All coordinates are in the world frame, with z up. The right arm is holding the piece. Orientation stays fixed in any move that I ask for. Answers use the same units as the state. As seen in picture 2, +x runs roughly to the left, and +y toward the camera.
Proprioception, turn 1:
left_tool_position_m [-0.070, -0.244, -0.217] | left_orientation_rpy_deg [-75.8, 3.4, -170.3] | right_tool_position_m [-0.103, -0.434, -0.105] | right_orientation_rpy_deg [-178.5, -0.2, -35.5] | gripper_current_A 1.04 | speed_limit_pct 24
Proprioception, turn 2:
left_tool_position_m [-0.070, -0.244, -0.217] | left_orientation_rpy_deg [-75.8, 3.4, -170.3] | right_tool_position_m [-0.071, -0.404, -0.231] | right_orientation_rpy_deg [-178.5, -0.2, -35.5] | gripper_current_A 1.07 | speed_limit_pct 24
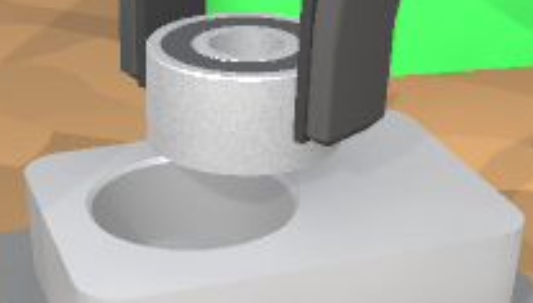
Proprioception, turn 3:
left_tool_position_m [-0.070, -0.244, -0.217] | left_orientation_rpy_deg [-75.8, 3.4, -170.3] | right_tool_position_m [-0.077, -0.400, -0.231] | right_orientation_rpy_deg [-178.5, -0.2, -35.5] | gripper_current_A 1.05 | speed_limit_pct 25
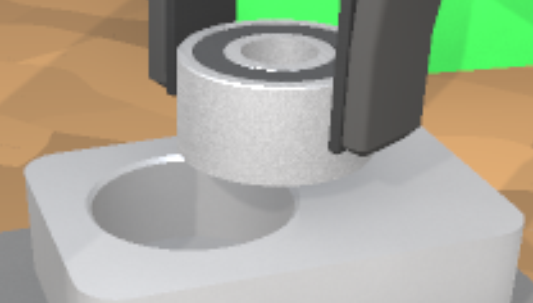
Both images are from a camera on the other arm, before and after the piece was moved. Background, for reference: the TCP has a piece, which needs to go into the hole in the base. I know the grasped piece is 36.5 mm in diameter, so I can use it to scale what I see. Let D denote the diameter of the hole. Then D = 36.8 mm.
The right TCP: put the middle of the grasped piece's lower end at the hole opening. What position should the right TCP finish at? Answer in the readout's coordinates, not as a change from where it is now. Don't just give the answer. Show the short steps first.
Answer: Now at [-0.077, -0.400, -0.231]
Move by [0.013, 0.014, -0.005]
x: -0.077 + 0.013 = -0.064
y: -0.400 + 0.014 = -0.386
z: -0.231 - 0.005 = -0.236
Answer: [-0.064, -0.386, -0.236]
